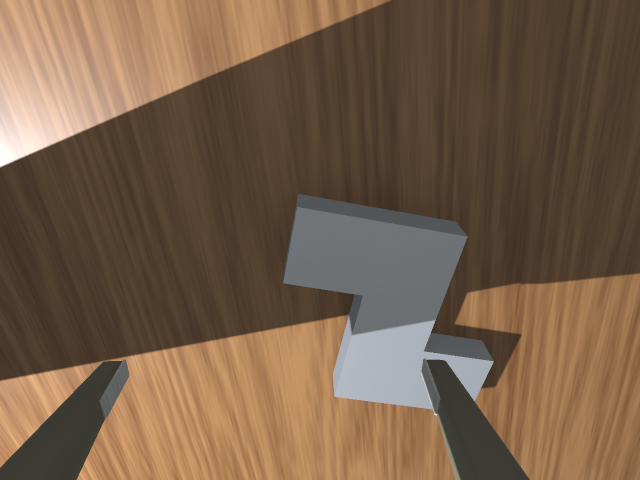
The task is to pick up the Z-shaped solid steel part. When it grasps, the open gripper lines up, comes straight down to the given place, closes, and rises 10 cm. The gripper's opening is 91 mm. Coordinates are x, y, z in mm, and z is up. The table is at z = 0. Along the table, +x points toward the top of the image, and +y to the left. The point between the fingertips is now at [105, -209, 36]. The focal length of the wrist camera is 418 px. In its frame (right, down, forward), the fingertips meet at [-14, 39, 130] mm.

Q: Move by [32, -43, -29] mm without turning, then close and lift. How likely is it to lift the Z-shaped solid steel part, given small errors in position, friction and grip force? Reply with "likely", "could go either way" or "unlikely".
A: could go either way

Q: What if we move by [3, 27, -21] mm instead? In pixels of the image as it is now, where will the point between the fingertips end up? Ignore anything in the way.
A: [202, 320]

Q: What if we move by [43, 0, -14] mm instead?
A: [273, 221]

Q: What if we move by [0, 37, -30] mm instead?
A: [183, 310]

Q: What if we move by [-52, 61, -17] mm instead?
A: [131, 440]

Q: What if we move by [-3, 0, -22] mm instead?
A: [281, 328]

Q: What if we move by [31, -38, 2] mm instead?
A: [408, 281]

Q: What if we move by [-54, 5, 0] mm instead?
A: [268, 479]
